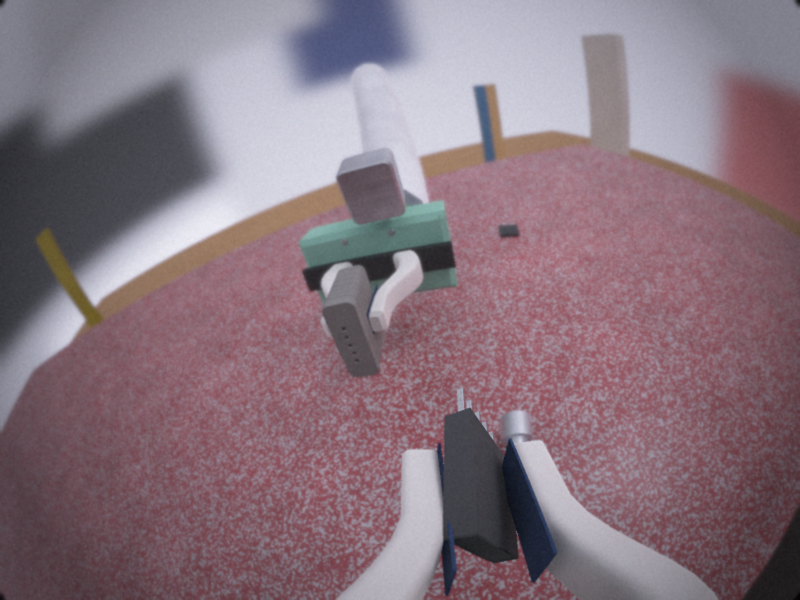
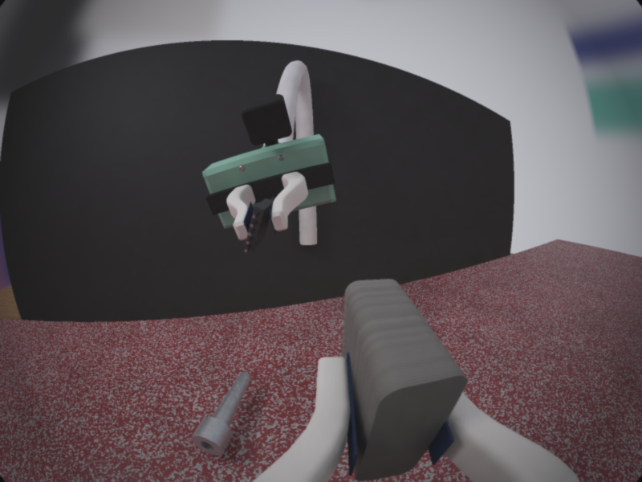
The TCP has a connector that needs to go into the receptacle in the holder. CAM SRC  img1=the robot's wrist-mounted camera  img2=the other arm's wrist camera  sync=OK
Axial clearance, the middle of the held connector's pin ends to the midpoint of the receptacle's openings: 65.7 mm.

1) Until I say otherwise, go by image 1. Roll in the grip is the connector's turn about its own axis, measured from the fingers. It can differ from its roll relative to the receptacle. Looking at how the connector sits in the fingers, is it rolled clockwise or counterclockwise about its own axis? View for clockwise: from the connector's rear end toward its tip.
Counterclockwise

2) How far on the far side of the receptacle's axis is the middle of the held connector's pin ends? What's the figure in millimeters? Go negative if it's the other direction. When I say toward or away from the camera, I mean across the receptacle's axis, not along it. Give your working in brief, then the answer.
Image 1: tip at (477, 413), receptacle at (350, 345)
Image 2: tip at (249, 234), receptacle at (369, 344)
Let g be the gap along the axis, d the offset away from image 1's camera, and s the offset to the right in image 1
s ≈ 43.3 mm
In image 1 it looks 10.9 mm out along the axis: 0.65 g + 0.74 d - 0.17 s = 10.9
In image 2 it looks 71.6 mm out along the axis: 0.68 g - 0.73 d + 0.05 s = 71.6
Solving: g = 66.2 mm, d = -33.5 mm
Final answer: -33.5

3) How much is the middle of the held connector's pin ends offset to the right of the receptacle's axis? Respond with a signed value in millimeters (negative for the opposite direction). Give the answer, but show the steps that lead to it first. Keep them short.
Tip at (477, 413), receptacle at (350, 345)
Gap along the axis ≈ 65.7 mm
Pushed straight in, it lands at (448, 288)
Its miss has a component of 96.2 px right
Scale that way ≈ 2.22 px/mm
Offset = 96.2 / 2.22 = 43.3 mm
Final answer: 43.3

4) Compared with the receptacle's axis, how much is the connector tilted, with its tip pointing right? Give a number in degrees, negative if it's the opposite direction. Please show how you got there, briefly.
Tip at (477, 413)
30 mm back along its center line: (485, 523)
If it were straight, that would be at (497, 523)
The difference has a component of 12.9 px left
At about 4.77 px/mm, that's 12.9 / 4.77 = 2.7 mm
Its rear end leans asin(2.7 / 30) = 5° that way, so its tip points right
Final answer: 5

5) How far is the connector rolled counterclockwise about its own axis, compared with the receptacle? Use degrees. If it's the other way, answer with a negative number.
19

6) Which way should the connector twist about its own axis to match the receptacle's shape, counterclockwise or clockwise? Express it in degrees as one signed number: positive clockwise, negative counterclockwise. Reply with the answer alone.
19

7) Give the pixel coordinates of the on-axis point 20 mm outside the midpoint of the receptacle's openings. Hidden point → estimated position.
(344, 374)

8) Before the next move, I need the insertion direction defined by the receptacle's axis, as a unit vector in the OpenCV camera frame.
[0.01, -0.52, 0.86]

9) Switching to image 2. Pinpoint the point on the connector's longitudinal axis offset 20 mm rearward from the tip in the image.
(258, 224)

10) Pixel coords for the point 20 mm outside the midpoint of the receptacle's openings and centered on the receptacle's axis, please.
(358, 312)

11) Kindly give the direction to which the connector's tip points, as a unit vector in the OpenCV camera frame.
[-0.02, 0.33, -0.94]

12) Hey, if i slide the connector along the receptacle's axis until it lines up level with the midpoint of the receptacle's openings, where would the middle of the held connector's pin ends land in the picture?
(204, 292)

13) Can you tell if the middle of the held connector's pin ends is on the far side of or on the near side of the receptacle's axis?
Near side

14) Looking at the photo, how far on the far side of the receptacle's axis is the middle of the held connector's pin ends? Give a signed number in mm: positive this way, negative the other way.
-13.7
